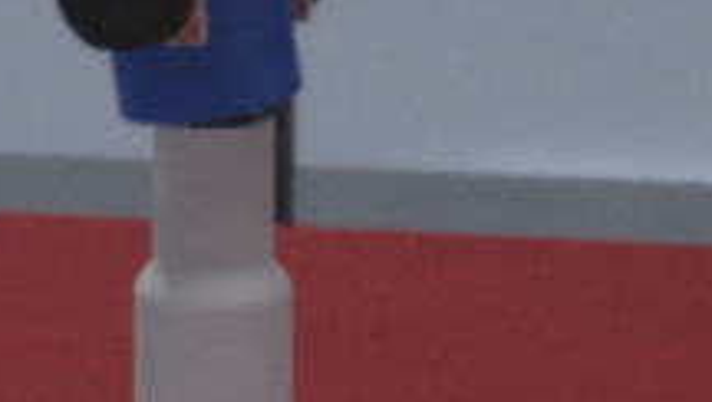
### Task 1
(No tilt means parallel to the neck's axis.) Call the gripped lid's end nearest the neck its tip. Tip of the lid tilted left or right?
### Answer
Right
